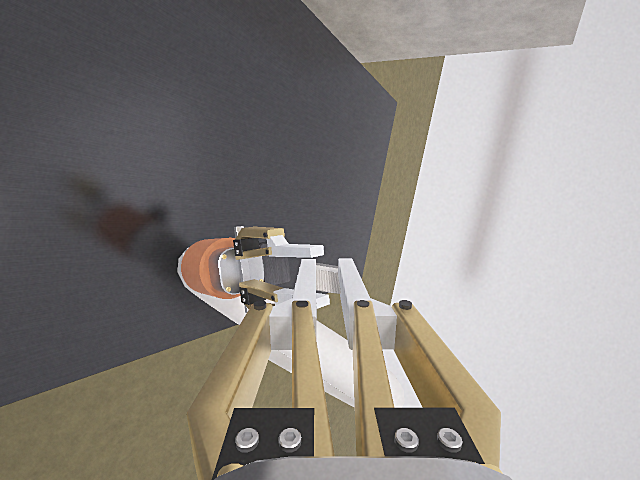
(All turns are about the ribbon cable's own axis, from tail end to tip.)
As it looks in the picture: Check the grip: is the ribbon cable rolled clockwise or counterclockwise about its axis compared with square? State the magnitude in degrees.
10 degrees clockwise
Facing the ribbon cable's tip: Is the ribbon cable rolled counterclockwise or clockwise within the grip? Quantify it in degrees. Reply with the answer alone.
10 degrees counterclockwise
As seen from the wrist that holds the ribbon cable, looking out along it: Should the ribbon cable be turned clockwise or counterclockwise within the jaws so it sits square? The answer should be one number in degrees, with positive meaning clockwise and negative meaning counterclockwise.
-10
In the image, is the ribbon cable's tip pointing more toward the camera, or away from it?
Away
